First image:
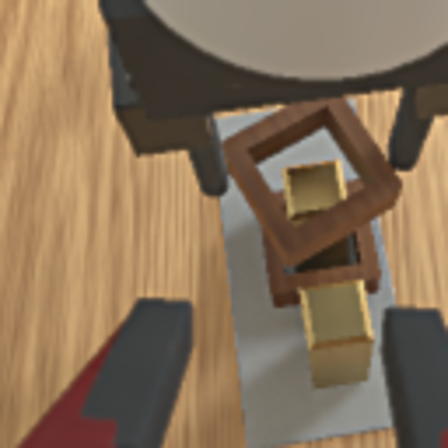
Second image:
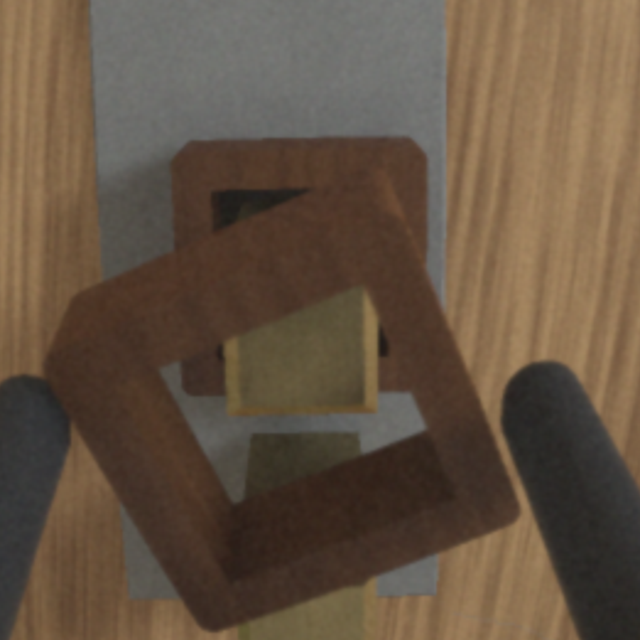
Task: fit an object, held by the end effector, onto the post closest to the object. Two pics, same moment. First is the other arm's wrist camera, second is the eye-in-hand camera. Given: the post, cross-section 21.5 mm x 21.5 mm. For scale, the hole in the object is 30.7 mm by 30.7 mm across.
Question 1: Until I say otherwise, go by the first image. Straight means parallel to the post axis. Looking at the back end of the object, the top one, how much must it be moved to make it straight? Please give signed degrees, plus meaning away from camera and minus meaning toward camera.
+8°
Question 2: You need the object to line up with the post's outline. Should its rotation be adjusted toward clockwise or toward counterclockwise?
It should be adjusted toward clockwise.
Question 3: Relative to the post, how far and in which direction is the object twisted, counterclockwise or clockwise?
It's twisted 23° counterclockwise.
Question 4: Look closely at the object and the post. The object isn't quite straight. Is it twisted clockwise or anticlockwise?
anticlockwise
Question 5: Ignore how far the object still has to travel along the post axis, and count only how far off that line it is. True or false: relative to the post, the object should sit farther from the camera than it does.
True
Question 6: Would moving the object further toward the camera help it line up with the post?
No
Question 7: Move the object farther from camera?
Yes
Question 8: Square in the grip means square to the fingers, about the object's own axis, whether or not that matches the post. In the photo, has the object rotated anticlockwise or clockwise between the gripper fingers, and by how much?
It has rotated 23° anticlockwise between the fingers.
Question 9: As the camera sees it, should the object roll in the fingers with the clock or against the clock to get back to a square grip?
with the clock
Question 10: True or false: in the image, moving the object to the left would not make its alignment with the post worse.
False
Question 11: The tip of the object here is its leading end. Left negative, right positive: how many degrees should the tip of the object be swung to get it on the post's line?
2°
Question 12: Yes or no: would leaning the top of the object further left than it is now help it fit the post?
yes
